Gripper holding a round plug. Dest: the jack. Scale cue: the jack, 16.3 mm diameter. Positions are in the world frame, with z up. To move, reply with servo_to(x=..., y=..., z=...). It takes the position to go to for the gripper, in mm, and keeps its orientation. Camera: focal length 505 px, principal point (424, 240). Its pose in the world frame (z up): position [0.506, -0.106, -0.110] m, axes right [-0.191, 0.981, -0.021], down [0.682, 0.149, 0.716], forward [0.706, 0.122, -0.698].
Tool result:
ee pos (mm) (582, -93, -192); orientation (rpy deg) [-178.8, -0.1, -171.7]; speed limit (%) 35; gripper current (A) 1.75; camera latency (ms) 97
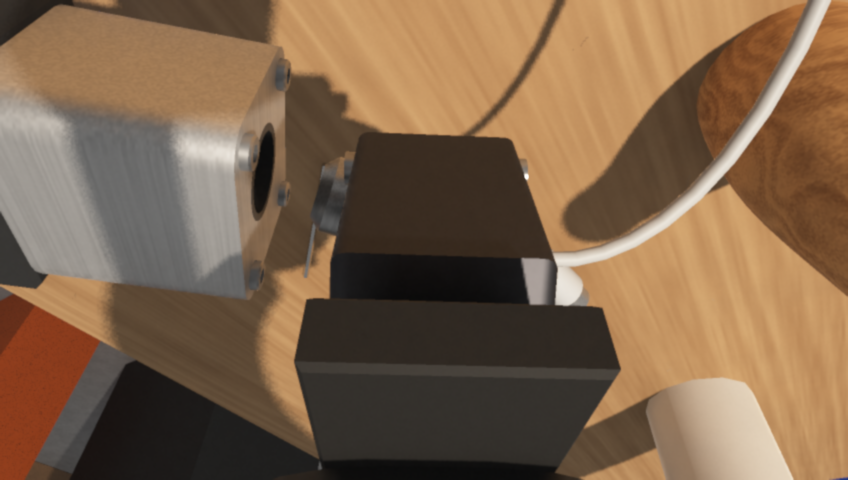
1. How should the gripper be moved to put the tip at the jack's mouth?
servo_to(x=578, y=-103, z=-190)
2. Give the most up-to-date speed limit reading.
35%
